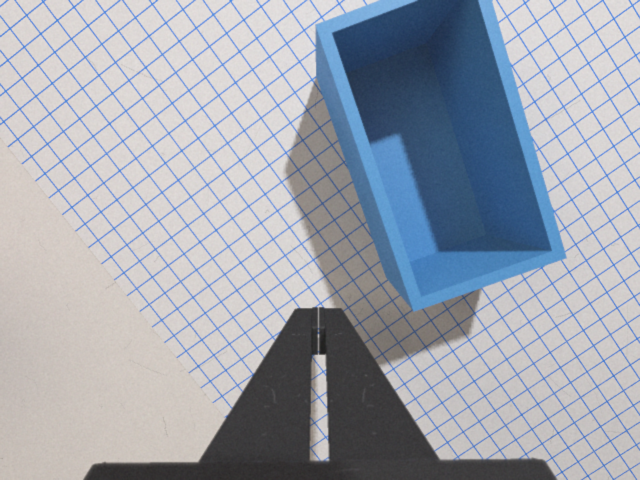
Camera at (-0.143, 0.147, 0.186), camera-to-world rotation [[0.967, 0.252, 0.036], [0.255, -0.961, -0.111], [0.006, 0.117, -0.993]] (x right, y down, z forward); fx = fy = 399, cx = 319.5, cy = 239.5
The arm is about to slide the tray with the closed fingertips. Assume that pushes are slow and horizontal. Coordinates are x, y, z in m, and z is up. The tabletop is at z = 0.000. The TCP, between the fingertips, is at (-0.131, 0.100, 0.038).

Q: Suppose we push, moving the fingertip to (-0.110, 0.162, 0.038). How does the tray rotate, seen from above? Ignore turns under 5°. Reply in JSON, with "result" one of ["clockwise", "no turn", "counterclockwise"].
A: {"result": "counterclockwise"}

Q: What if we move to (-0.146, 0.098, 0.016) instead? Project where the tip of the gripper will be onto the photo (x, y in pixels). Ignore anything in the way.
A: (283, 299)

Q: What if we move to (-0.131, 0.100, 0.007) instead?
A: (318, 298)

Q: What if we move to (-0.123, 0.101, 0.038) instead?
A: (338, 323)

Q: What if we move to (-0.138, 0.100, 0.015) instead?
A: (302, 300)

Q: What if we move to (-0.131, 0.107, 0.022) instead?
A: (322, 293)

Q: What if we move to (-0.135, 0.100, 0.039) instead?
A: (308, 318)

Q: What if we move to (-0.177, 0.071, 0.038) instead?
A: (183, 361)

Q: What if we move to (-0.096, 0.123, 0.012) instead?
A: (406, 272)
